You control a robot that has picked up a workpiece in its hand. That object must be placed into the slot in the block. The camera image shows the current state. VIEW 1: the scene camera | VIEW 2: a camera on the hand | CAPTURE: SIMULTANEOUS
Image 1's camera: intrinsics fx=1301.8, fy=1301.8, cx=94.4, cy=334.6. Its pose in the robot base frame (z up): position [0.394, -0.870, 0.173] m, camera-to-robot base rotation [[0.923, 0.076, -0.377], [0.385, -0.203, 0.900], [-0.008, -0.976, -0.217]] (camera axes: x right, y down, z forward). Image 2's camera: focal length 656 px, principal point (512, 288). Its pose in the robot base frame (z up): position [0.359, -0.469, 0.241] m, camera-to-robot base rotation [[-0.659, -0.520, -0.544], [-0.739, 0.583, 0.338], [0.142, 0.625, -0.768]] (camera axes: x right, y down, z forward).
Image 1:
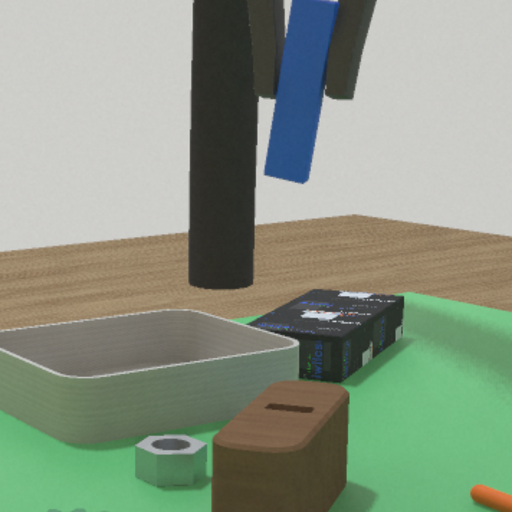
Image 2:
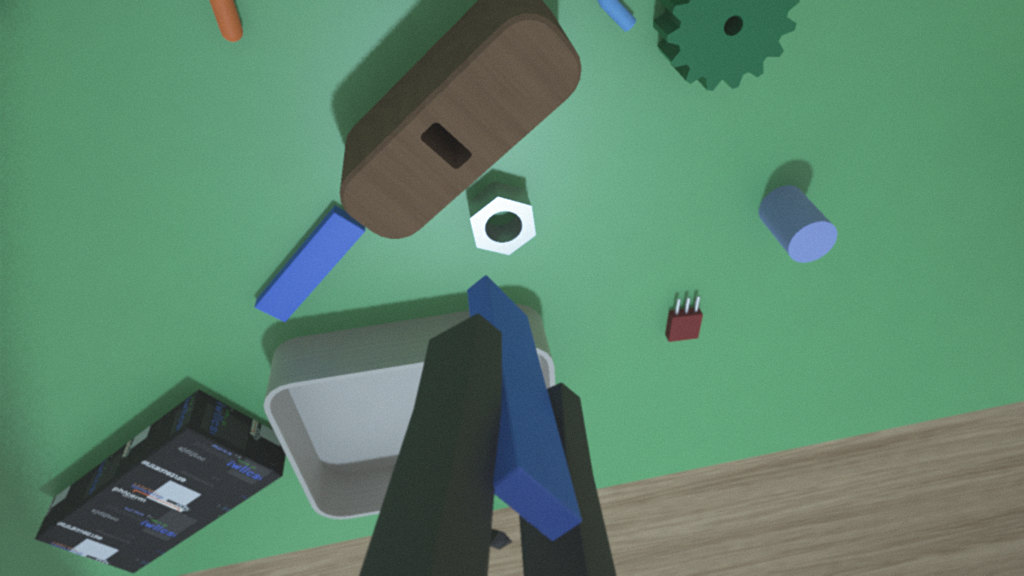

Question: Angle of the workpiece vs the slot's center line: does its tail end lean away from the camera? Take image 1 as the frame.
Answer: no
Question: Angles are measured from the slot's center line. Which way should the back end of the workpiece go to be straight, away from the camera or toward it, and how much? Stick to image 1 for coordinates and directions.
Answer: Away from the camera, 9 degrees.
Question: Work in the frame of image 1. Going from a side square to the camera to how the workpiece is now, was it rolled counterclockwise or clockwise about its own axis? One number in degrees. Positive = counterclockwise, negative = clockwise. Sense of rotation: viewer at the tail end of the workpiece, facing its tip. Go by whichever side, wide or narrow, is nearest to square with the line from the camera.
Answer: -16
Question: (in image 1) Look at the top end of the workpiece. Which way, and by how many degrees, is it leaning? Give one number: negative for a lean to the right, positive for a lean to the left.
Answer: -8°
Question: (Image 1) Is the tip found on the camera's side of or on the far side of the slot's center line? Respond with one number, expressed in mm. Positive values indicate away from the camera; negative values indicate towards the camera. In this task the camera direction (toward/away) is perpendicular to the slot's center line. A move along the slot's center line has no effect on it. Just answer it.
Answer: -6.4
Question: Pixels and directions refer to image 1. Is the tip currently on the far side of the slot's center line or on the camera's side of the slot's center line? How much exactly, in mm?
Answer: 6.4 mm to the camera's side
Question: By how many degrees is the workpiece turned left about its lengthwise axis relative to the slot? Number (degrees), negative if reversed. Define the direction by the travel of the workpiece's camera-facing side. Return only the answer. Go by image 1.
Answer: 3
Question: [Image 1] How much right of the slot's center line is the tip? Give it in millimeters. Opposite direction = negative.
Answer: -3.4
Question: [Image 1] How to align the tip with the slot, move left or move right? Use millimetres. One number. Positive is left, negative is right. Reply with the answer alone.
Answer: -3.4
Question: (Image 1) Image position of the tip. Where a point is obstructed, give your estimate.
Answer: (285, 178)
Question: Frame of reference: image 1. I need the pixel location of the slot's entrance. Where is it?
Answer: (289, 408)
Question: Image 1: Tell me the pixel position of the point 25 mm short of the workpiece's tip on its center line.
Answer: (297, 109)
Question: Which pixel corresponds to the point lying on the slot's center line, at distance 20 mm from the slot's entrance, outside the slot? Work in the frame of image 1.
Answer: (290, 356)
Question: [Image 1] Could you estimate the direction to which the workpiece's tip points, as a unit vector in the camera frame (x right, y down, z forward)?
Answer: [-0.11, 0.92, 0.38]
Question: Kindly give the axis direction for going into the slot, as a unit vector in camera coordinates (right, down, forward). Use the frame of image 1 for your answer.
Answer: [0.01, 0.98, 0.22]
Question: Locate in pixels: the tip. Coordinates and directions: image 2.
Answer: (497, 303)
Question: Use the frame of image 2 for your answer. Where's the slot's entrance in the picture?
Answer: (446, 146)
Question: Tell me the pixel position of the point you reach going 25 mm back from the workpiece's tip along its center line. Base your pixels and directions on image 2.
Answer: (509, 363)
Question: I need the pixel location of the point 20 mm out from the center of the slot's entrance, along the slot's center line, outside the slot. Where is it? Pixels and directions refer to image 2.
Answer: (450, 175)
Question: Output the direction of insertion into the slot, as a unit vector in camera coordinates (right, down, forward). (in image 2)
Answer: [-0.14, -0.62, 0.77]
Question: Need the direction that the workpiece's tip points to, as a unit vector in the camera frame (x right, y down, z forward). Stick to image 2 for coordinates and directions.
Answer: [-0.11, -0.45, 0.88]
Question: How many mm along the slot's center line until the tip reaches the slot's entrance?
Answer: 87.1 mm
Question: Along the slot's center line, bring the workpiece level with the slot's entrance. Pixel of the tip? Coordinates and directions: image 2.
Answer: (465, 135)
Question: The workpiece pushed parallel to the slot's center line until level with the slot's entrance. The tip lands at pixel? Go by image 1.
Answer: (280, 412)
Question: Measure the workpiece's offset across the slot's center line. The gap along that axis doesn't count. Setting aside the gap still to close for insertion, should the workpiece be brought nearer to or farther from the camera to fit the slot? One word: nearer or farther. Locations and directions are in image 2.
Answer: farther
